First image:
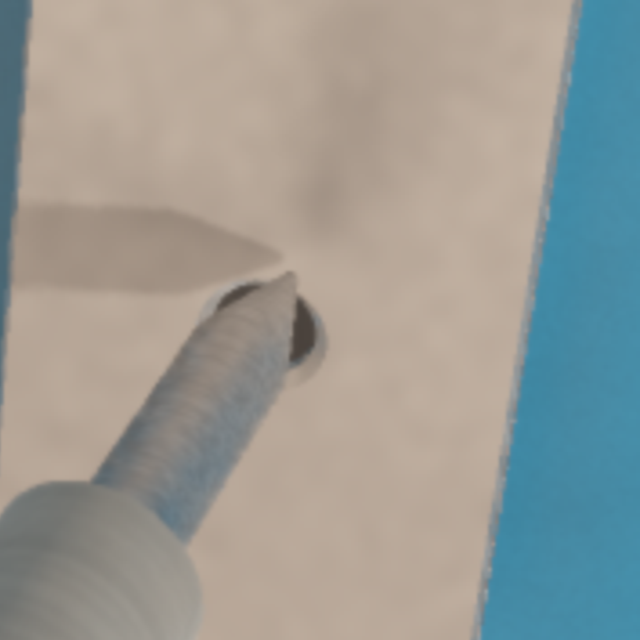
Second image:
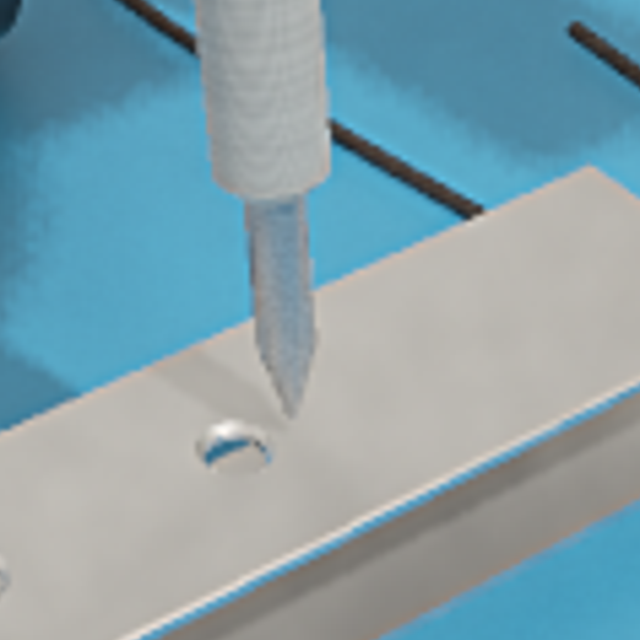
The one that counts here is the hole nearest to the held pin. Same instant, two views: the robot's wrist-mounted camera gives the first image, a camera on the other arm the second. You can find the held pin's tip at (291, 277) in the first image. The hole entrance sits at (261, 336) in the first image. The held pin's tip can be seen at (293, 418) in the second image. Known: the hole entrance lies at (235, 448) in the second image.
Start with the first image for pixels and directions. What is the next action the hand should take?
Tilt the held pin's rear end 9° right, pivoting on its tip. Shift the held pin 1 mm left and 6 mm away from the camera. Then slide it straight in.

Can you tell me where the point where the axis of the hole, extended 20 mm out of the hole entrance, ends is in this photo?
(188, 557)

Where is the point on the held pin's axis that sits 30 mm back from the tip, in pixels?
(77, 608)

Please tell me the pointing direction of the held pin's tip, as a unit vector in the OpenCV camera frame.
[0.34, -0.32, 0.88]

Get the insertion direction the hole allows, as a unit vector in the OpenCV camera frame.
[0.18, -0.35, 0.92]

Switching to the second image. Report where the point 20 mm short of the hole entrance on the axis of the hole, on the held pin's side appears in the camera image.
(238, 288)

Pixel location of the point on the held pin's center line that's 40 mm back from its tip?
(261, 47)

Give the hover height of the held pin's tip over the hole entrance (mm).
2 mm

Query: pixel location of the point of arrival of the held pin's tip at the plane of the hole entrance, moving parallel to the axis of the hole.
(292, 434)

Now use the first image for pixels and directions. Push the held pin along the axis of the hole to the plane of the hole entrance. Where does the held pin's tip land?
(297, 257)
